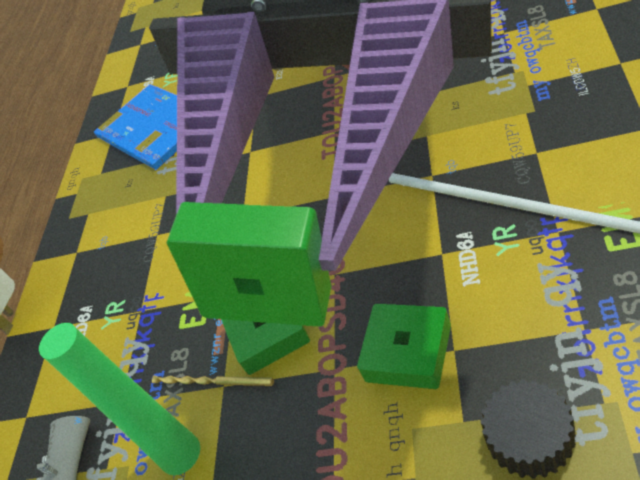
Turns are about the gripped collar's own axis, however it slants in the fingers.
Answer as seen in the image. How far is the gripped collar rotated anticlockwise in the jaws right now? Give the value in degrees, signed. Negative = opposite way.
-4
